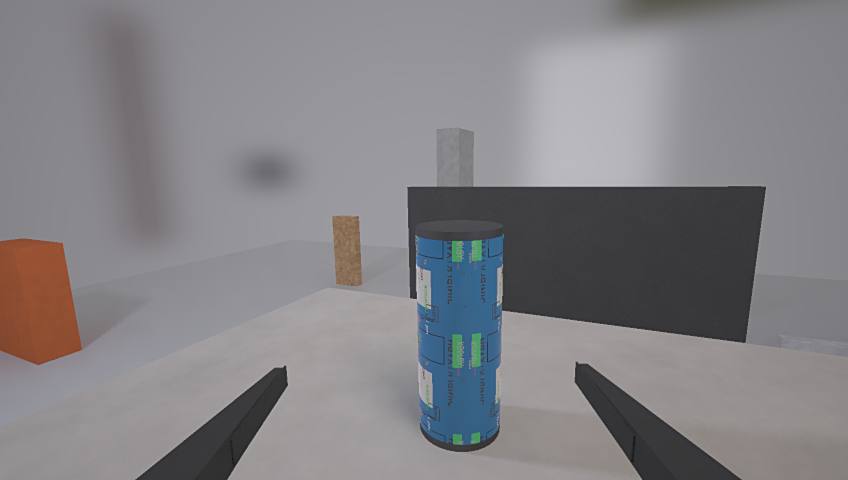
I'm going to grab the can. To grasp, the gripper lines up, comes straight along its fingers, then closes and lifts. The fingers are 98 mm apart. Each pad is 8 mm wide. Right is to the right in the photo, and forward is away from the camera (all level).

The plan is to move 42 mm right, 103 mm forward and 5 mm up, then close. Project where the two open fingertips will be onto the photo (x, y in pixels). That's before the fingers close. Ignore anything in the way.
(416, 278) and (580, 275)

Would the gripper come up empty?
Yes.

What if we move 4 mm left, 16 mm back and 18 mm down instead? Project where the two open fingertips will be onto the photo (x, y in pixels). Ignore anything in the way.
(262, 456) and (580, 453)
